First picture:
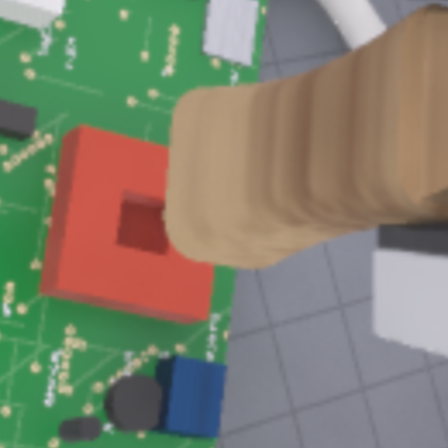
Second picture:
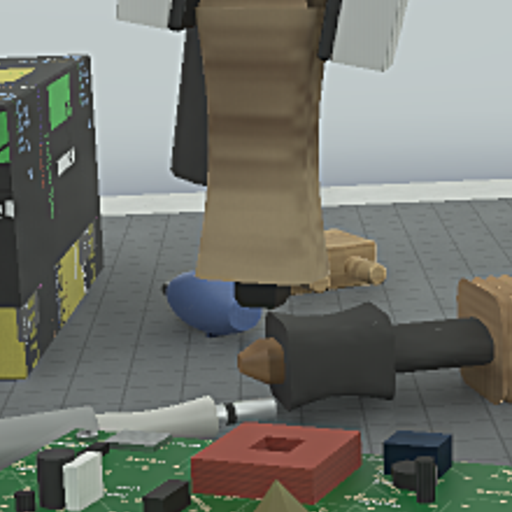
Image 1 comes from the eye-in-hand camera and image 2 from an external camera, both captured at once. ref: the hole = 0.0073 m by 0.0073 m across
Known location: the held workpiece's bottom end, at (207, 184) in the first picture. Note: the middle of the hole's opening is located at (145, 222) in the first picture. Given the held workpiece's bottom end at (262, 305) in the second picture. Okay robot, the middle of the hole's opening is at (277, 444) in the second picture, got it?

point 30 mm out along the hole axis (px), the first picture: (261, 180)
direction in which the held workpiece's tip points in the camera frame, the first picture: [-0.56, 0.17, 0.81]
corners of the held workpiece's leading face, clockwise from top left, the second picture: (240, 307), (252, 301), (284, 303), (273, 309)
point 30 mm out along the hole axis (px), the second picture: (269, 263)
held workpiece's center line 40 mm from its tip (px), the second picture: (264, 48)
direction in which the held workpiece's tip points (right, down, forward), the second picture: [-0.01, 0.98, 0.21]
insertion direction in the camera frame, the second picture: [0.04, 0.97, 0.26]
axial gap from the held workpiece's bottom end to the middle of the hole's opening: 24 mm
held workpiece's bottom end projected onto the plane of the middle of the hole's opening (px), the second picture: (269, 450)
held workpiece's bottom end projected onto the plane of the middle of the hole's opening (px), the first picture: (119, 218)
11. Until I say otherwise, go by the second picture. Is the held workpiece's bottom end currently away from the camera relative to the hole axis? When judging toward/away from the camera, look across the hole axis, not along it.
no
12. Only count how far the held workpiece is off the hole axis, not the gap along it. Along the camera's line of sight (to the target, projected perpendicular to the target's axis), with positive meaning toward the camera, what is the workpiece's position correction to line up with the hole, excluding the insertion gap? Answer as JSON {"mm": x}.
{"mm": -3}
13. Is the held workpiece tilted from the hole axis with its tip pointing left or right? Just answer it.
left
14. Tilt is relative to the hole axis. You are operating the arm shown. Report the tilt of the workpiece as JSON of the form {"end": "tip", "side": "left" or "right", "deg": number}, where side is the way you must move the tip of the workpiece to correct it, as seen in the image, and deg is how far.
{"end": "tip", "side": "right", "deg": 3}
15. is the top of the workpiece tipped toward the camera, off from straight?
no
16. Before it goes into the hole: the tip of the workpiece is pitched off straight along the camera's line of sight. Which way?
Toward the lens
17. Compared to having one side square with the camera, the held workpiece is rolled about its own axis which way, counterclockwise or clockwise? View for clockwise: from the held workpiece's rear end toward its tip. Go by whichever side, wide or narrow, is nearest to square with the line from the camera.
clockwise
